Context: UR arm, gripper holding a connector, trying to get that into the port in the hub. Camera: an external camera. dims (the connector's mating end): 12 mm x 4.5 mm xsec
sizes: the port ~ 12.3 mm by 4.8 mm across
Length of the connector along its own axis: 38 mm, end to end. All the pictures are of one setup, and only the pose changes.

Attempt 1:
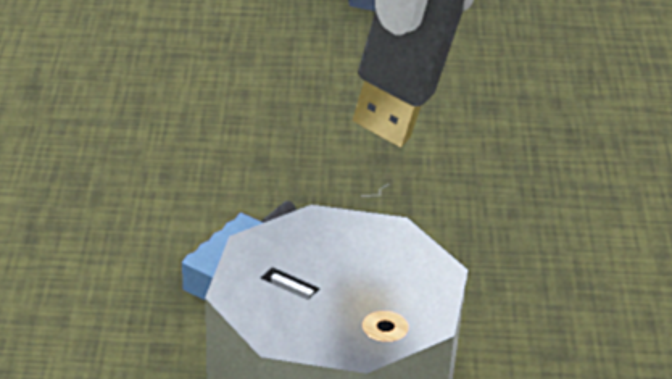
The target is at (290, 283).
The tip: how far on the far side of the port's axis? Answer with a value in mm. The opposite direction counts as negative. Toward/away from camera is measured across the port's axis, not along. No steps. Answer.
26.1
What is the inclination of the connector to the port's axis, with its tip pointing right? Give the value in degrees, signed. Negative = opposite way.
-10
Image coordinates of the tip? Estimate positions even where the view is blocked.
(381, 129)
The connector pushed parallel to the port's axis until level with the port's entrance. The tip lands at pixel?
(374, 211)
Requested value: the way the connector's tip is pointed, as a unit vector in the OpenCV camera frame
[-0.14, 0.63, 0.76]

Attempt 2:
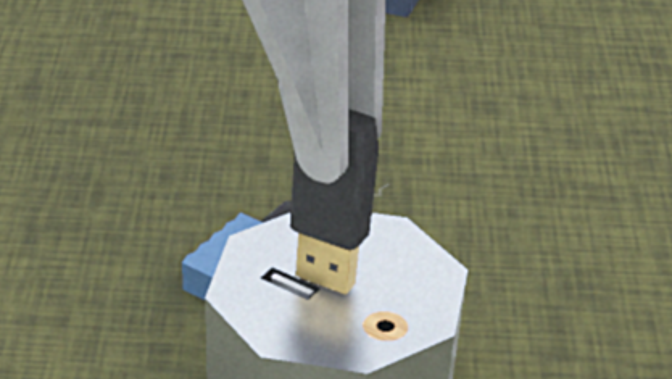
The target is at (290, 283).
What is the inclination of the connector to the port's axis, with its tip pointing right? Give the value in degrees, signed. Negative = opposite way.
-2
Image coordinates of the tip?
(325, 280)
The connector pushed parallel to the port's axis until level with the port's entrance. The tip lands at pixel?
(325, 284)
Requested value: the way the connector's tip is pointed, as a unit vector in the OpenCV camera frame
[-0.01, 0.76, 0.65]

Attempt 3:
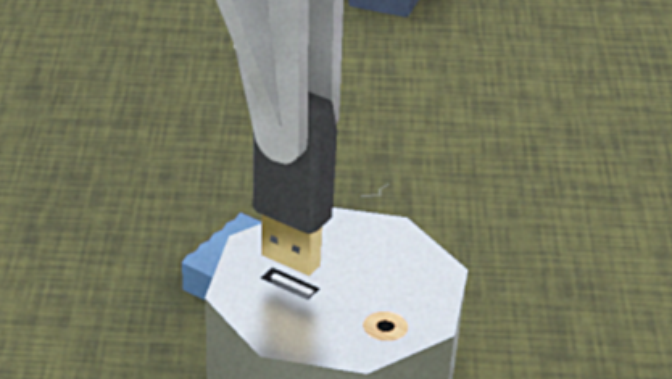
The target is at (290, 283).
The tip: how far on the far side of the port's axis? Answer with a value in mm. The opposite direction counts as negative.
0.0
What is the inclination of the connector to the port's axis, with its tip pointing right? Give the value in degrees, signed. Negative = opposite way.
0
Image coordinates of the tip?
(290, 261)
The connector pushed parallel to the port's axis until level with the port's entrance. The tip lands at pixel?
(290, 283)
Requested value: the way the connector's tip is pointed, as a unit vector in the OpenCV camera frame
[0.02, 0.72, 0.69]

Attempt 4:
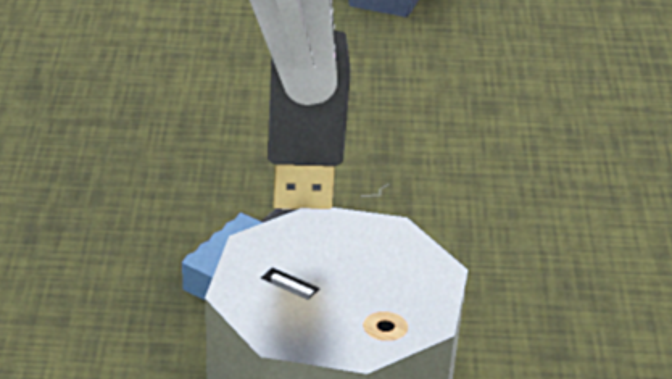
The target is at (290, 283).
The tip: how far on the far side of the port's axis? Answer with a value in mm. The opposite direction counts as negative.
13.6
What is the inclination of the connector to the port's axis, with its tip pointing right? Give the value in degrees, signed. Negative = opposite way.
-1
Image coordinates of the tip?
(302, 203)
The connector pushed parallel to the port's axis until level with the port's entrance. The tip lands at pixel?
(300, 242)
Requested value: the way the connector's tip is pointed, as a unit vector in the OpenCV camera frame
[0.00, 0.72, 0.69]
